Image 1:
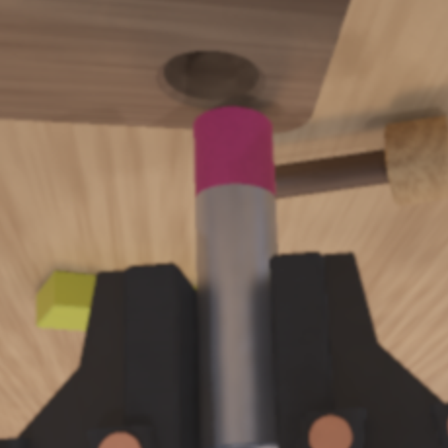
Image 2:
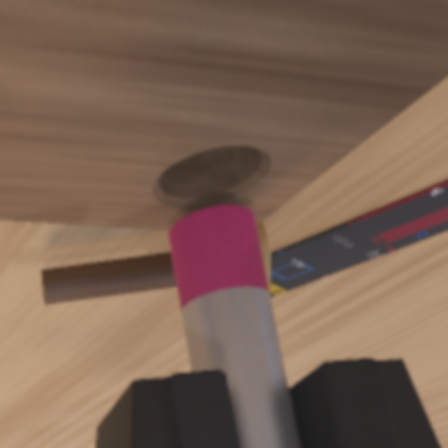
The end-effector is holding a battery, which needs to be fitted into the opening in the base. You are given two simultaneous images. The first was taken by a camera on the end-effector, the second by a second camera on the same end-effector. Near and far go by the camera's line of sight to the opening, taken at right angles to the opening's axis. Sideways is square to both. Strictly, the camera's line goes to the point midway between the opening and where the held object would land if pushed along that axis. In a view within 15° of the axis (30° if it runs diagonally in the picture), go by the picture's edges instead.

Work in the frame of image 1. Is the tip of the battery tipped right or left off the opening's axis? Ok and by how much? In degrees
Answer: 0°
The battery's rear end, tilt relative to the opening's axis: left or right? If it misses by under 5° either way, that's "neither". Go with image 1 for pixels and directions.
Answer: neither
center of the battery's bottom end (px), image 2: (210, 223)
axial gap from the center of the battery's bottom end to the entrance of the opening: 3 mm
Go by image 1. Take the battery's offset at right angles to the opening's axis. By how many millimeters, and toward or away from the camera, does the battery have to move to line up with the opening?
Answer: 6 mm toward the camera.
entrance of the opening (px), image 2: (210, 178)
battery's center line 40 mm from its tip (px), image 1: (243, 419)
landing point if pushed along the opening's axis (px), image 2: (206, 203)
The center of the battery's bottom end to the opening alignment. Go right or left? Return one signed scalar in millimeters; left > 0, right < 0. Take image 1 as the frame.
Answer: +3
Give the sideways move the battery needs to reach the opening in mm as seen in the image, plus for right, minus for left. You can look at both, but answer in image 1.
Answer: -3 mm
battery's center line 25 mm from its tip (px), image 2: (244, 411)
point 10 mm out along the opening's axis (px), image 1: (214, 152)
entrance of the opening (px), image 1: (211, 81)
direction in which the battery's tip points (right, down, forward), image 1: [-0.08, -0.97, 0.25]
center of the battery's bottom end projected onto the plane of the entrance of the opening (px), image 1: (232, 105)
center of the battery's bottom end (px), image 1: (233, 124)
